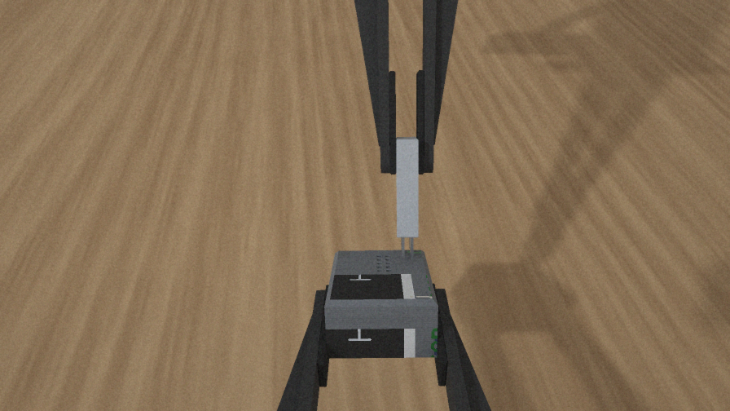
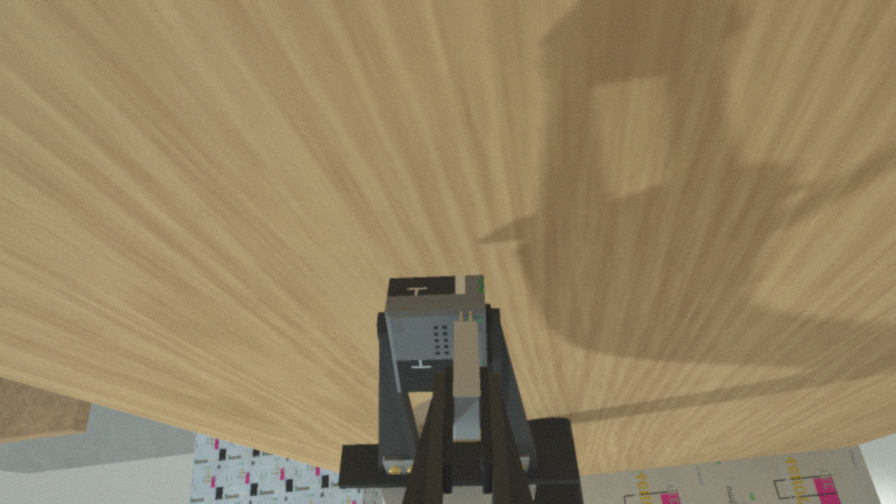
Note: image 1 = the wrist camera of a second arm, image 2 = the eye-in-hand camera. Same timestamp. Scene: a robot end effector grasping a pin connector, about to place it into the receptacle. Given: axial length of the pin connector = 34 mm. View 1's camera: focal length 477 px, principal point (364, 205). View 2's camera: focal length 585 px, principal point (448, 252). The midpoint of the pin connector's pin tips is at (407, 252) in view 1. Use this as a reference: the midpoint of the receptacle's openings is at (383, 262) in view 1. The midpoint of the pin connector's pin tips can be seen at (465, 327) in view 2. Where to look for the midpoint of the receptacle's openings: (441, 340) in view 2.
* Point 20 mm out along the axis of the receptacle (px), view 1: (383, 196)
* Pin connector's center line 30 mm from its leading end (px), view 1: (406, 152)
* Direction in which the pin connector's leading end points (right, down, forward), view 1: [0.02, 0.98, 0.19]
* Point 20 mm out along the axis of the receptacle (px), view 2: (439, 395)
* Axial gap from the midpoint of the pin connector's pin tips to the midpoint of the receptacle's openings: 0.8 mm
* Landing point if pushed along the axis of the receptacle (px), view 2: (465, 325)
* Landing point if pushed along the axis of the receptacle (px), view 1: (407, 254)
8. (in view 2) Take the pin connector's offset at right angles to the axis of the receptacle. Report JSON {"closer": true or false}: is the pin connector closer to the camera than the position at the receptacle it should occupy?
{"closer": true}
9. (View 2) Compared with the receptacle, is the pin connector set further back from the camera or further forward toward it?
Further forward
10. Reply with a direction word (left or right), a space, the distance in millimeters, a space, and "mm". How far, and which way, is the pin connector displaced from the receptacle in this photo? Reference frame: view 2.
right 6.8 mm
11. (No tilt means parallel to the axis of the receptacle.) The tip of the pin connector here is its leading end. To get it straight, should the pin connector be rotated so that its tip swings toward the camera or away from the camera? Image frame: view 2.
Toward the camera
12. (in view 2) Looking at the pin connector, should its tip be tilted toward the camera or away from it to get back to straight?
toward
